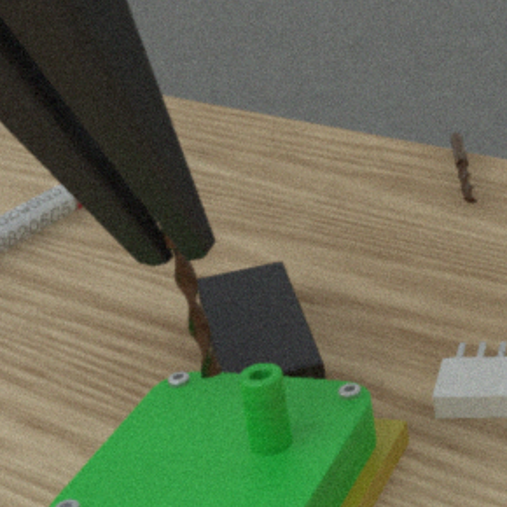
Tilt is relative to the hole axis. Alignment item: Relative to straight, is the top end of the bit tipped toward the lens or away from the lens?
The top end is tipped 4° away from the lens.

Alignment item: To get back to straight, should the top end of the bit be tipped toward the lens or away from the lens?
The top end should be tipped 4° toward the lens.

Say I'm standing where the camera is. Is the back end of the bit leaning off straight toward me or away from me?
Away

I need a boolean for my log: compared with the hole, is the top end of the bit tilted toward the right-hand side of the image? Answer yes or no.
no

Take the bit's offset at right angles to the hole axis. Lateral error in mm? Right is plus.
-9.6 mm

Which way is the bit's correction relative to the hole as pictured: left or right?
Right
